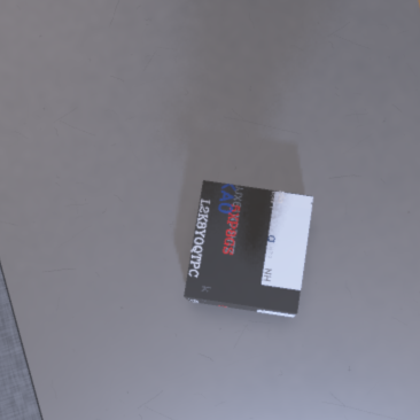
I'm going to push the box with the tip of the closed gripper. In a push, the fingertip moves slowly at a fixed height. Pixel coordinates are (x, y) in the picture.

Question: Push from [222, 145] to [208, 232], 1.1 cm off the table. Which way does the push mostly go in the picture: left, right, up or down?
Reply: down

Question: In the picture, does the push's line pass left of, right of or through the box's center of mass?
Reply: Left of it

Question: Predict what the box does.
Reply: It slides, and turns counterclockwise by about 30° (seen from above).
